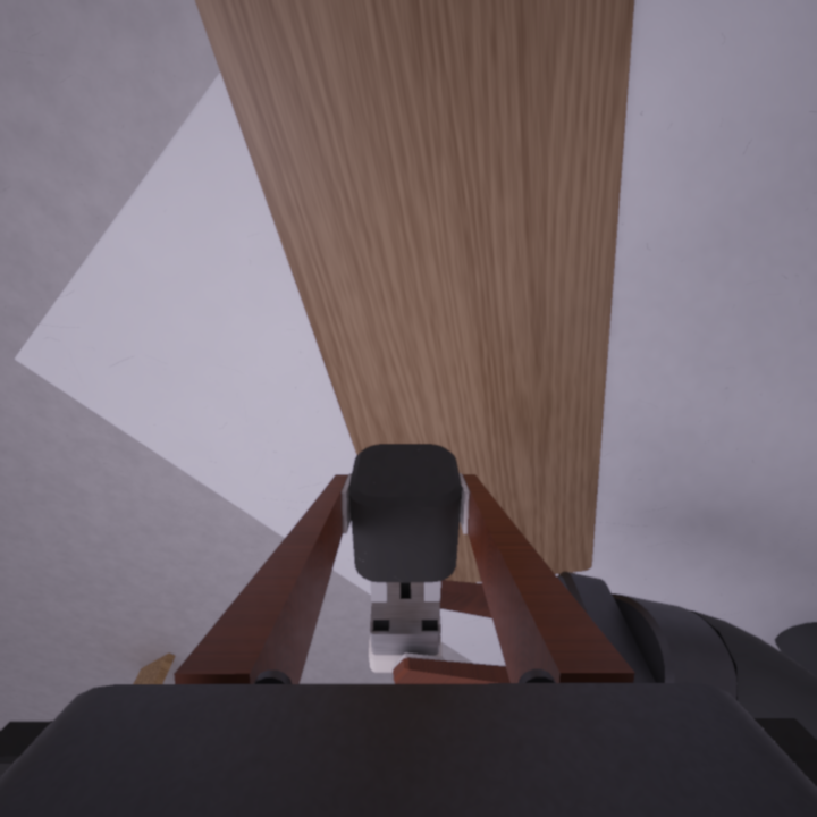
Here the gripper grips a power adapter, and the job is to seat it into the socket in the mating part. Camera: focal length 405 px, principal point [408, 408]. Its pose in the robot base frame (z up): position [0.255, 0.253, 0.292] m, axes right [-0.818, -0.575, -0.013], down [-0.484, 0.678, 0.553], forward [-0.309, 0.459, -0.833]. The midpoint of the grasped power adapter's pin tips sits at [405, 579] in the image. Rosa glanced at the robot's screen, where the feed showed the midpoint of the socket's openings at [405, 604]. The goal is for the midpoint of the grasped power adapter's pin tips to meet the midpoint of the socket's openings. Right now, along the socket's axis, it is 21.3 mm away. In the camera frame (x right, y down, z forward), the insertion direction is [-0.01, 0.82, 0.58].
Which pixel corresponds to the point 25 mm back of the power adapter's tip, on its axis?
[405, 536]
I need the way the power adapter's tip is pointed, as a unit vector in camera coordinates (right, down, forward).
[0.00, 0.90, 0.44]
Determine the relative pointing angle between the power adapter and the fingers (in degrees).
74
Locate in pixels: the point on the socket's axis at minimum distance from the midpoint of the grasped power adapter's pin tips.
[405, 578]
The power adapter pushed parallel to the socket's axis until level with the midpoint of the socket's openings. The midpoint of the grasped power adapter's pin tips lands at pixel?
[405, 605]
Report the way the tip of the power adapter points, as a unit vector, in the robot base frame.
[-0.57, 0.81, 0.13]
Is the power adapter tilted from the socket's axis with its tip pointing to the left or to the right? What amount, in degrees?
0°
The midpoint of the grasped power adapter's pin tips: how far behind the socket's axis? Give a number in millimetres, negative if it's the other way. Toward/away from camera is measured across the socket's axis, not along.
-0.4
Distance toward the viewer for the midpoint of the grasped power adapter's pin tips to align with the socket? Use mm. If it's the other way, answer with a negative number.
-0.4
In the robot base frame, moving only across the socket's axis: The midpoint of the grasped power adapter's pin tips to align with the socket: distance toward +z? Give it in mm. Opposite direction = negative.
-0.4
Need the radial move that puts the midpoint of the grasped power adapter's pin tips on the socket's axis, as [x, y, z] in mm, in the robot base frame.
[0.0, 0.0, -0.4]
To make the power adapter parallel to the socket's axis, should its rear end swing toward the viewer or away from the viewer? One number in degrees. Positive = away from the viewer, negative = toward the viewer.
-9
